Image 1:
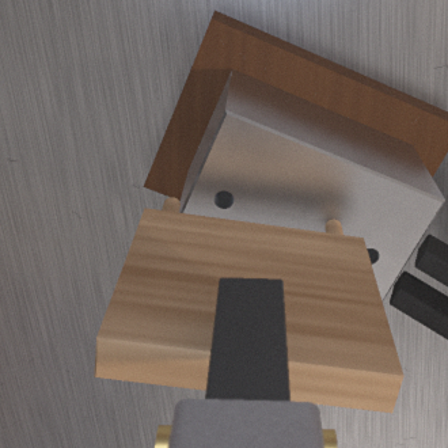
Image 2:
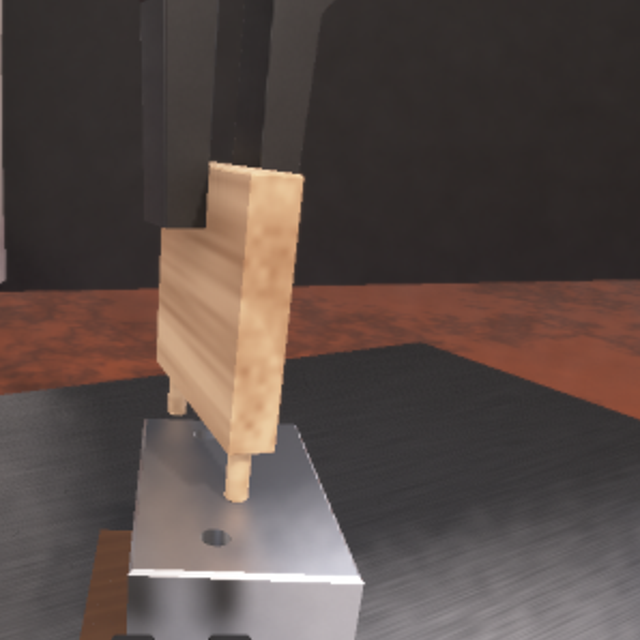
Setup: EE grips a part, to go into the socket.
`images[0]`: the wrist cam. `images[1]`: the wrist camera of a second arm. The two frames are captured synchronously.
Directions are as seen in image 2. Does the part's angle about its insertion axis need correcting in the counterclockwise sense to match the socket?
No.
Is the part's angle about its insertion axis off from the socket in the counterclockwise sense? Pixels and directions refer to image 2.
Yes.
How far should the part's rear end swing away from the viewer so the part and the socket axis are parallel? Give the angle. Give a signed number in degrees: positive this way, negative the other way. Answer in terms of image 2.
0
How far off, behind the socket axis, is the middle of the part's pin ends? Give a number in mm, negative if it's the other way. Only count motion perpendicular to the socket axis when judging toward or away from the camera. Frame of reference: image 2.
12.9
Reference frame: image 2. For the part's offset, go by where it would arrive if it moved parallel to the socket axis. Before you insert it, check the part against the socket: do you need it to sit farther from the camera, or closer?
Closer
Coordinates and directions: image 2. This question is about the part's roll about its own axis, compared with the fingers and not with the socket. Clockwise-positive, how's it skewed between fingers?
+7°
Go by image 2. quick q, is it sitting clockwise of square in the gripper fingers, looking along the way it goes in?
yes
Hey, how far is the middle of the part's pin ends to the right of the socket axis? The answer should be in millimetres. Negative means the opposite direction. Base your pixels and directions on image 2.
-1.9
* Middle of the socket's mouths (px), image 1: (298,228)
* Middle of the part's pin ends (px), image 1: (253,214)
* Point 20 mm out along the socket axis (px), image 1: (302,269)
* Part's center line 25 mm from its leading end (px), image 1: (251,266)
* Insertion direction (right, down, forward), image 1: [0.01, -0.38, 0.92]
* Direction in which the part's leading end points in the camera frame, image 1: [0.01, -0.38, 0.92]
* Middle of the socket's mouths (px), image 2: (209,478)
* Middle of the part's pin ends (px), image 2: (202,450)
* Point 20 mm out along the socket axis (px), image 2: (215,388)
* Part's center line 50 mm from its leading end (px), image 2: (217,223)
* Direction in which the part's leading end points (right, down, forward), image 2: [-0.05, 0.94, 0.34]
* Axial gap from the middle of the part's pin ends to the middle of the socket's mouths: 0.2 mm
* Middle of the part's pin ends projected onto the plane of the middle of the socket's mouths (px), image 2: (202,451)
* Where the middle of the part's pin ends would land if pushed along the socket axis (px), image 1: (253,214)
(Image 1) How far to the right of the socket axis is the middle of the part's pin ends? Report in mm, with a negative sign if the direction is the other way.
-12.1
